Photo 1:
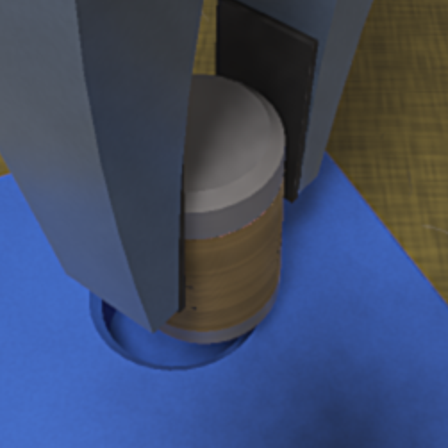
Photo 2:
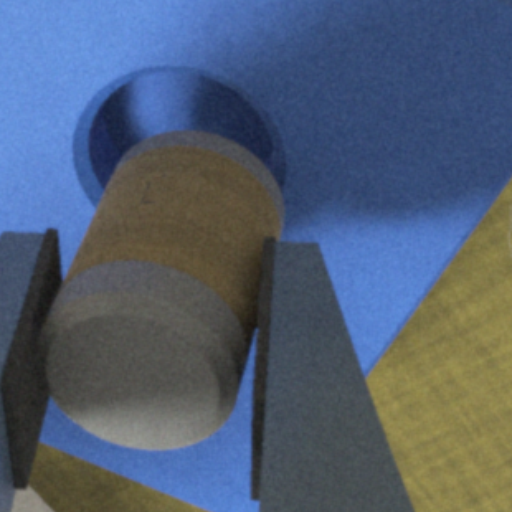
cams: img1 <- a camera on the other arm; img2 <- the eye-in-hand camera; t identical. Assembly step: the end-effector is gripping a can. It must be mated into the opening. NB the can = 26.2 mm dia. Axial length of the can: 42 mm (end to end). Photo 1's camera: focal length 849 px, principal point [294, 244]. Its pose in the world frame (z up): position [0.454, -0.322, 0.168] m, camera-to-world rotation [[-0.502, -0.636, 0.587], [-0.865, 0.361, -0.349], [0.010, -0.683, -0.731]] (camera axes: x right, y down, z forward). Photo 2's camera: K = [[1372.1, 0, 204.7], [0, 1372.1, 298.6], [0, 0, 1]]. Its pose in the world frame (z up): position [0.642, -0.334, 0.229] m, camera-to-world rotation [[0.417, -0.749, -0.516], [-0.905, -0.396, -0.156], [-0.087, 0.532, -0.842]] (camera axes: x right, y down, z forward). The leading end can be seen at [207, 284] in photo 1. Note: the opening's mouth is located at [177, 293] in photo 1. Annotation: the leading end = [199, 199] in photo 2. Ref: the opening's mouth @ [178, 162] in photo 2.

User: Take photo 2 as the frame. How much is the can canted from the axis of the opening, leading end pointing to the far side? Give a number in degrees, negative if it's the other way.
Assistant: -1
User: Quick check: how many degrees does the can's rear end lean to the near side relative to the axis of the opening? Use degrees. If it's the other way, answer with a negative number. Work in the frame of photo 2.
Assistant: -1
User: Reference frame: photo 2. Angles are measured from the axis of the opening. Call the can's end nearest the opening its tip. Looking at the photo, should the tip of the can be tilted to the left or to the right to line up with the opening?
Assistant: To the left.
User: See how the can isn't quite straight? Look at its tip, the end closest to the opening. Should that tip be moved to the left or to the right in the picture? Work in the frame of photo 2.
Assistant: Left
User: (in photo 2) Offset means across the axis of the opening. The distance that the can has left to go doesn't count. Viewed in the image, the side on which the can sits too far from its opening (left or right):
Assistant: Right
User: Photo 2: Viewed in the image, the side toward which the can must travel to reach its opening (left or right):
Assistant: Left
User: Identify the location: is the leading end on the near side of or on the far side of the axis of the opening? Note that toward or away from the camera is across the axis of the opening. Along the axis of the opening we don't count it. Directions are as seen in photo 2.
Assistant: far side
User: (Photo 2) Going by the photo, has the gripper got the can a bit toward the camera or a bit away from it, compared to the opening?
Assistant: A bit away from the camera, 3.4 mm.
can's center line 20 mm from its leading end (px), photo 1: [201, 219]
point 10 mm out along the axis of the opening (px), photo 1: [175, 261]
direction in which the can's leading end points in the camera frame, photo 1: [-0.03, 0.56, 0.83]
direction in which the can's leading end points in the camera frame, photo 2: [0.20, -0.61, 0.77]
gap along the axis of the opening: 0.0030 m
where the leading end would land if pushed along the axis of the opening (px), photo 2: [201, 188]
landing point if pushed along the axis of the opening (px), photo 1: [208, 293]
